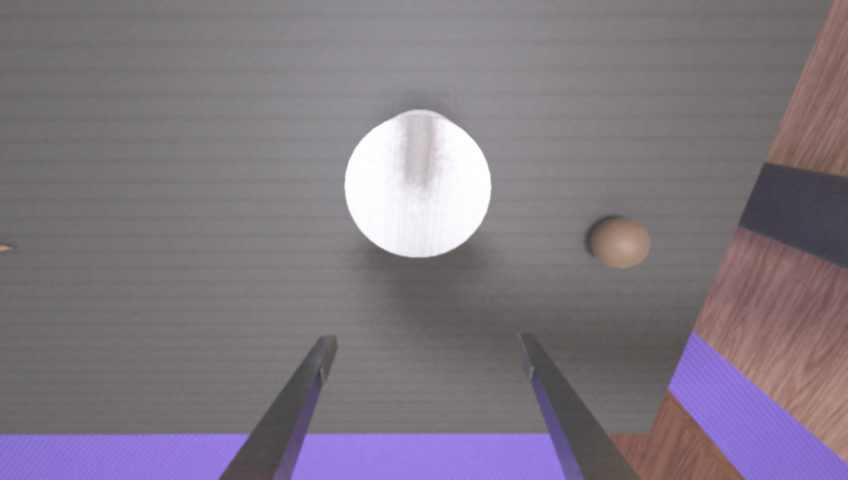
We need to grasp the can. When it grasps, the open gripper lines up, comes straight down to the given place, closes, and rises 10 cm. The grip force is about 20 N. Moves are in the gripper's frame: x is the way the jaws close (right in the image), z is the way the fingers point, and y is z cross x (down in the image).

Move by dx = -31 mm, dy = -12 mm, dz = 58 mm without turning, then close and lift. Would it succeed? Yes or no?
No

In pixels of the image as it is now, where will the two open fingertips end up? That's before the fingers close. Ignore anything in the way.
[303, 244] and [429, 243]
